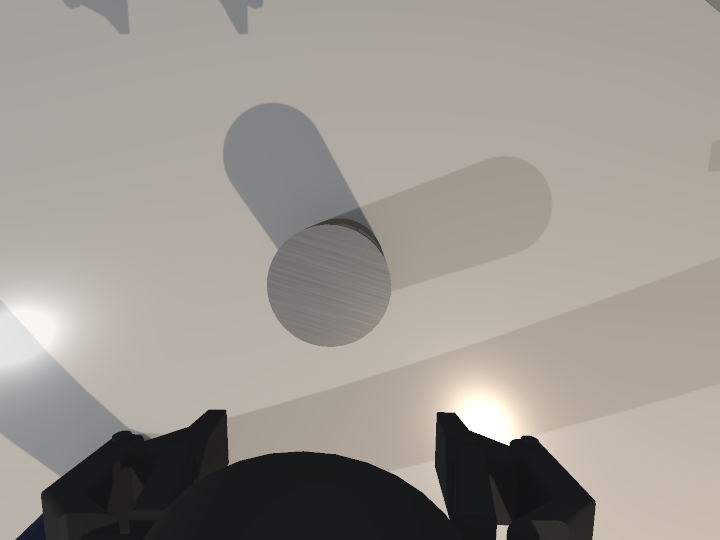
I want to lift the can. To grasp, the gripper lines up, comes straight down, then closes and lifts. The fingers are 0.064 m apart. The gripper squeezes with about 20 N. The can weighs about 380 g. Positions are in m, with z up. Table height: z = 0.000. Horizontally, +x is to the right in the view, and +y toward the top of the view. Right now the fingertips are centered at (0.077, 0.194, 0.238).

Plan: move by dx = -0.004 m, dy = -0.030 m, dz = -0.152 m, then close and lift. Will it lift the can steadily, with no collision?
No.

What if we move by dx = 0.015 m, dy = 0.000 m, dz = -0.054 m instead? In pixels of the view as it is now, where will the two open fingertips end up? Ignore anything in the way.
(301, 370) and (449, 372)

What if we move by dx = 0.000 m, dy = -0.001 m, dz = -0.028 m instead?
(251, 399) and (423, 401)

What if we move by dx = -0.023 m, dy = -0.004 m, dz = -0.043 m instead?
(204, 389) and (361, 391)

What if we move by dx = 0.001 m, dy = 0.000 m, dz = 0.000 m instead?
(230, 437) and (438, 439)

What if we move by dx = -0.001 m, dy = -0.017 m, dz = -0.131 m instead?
(294, 349) and (398, 350)

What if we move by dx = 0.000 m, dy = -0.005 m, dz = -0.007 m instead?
(235, 440) and (431, 442)

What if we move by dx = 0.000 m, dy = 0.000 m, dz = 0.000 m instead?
(228, 437) and (436, 439)

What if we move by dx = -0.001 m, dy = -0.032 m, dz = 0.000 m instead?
(228, 530) and (428, 533)
